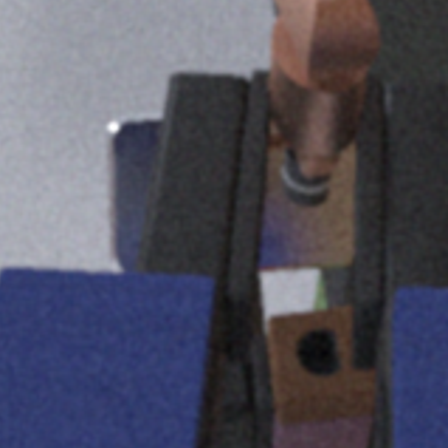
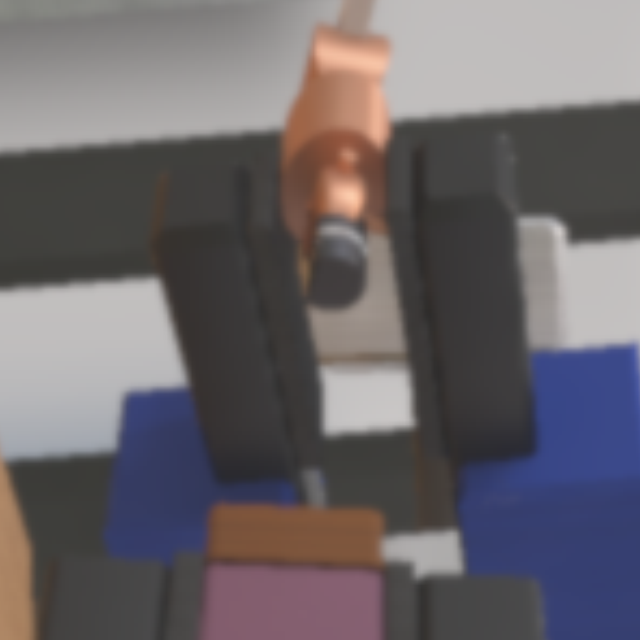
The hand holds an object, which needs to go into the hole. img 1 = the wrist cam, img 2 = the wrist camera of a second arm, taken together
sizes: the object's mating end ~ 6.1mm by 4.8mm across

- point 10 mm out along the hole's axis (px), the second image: (297, 481)
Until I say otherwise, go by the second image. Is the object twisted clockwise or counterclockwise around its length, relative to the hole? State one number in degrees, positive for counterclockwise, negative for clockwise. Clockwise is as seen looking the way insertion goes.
10
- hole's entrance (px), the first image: (321, 352)
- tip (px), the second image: (331, 284)
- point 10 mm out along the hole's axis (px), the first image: (326, 313)
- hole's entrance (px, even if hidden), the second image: (294, 567)
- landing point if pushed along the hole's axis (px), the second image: (326, 498)
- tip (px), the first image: (308, 187)
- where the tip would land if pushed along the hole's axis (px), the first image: (298, 305)
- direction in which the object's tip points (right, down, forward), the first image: [-0.06, 0.67, 0.74]
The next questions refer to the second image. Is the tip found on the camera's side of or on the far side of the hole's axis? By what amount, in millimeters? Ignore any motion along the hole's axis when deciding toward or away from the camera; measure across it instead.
camera's side, 7.2 mm
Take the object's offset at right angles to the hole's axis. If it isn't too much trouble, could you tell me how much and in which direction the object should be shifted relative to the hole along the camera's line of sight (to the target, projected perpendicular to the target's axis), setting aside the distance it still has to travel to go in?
7.2 mm away from the camera
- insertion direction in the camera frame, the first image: [-0.06, 0.68, 0.73]
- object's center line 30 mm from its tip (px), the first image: (321, 16)
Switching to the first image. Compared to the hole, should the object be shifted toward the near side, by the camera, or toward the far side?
Toward the near side, 6.6 mm.
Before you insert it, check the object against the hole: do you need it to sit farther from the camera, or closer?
Closer
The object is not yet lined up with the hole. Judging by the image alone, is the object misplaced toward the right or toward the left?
Toward the left
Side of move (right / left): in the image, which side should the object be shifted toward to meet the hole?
Right
